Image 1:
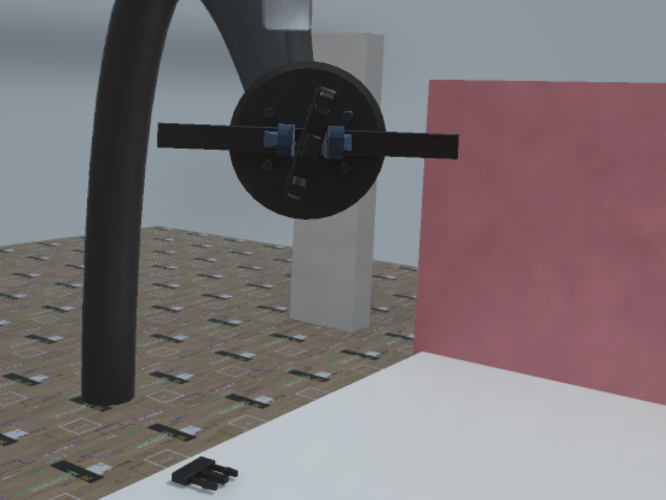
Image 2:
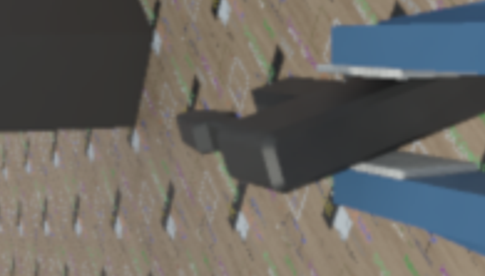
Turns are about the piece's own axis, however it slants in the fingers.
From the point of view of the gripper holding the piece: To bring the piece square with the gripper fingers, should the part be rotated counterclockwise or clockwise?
clockwise
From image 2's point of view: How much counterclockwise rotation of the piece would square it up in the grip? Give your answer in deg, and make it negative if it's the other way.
-15
